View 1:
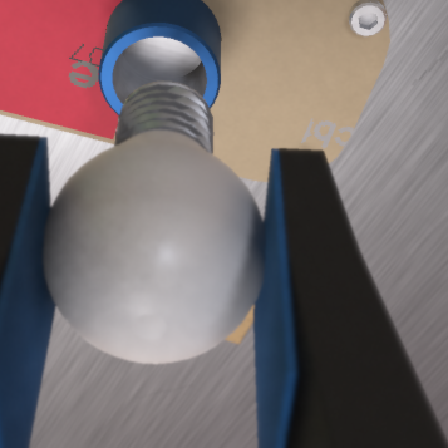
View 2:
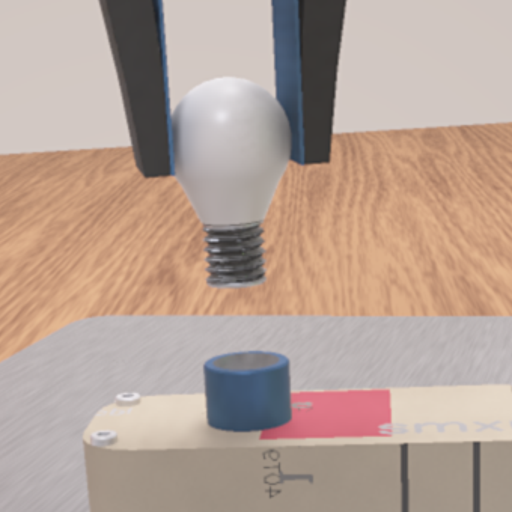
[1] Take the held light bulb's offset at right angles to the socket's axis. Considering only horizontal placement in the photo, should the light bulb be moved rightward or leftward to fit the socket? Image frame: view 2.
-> It should be moved rightward.
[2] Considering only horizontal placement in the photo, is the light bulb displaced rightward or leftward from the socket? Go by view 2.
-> It's displaced leftward.
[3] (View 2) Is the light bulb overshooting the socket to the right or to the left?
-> left
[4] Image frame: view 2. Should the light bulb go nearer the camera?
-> No
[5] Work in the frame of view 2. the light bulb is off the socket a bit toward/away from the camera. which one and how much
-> toward, 3.8 mm
